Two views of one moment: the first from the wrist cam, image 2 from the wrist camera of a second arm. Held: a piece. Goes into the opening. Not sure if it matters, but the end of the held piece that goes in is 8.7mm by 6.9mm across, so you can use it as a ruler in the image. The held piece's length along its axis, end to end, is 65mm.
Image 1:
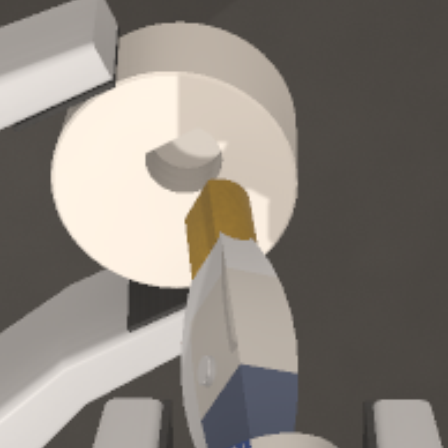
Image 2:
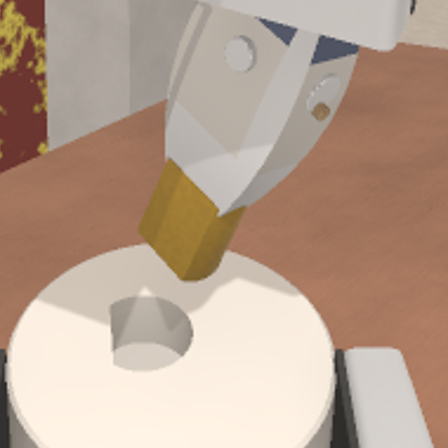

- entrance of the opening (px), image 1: [183, 159]
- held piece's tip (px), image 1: [214, 202]
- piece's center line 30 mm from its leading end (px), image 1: [245, 415]
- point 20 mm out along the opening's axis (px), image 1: [171, 245]
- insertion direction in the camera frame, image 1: [0.01, -0.34, 0.94]
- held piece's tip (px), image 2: [176, 250]
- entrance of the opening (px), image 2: [142, 332]
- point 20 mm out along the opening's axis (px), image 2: [142, 173]
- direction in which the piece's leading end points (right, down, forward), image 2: [-0.34, 0.84, 0.43]
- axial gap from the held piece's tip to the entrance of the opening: 8 mm
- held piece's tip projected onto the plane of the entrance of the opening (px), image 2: [175, 308]
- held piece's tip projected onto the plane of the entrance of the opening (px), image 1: [217, 170]

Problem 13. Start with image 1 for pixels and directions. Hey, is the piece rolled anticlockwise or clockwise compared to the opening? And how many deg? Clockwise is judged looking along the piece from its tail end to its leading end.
anticlockwise, 36.3 degrees

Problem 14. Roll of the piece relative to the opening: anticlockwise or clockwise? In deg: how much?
anticlockwise, 36.3 degrees

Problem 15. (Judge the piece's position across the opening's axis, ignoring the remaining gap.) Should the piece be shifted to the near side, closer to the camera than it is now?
Yes

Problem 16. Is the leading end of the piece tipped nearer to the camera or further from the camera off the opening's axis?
nearer

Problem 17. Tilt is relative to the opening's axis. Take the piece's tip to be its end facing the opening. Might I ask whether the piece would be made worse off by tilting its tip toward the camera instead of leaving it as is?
Yes

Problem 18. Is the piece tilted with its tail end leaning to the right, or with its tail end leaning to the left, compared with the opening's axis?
right

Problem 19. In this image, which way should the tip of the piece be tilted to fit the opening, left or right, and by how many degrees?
Right, 10.6 degrees

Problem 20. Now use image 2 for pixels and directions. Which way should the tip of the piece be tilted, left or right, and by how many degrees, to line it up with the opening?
Right, 19.1 degrees

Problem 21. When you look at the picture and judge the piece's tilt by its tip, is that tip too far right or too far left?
The tip is too far left.

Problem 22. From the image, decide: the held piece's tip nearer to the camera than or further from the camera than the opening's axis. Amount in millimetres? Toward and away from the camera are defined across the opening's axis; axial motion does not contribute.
further, 3 mm
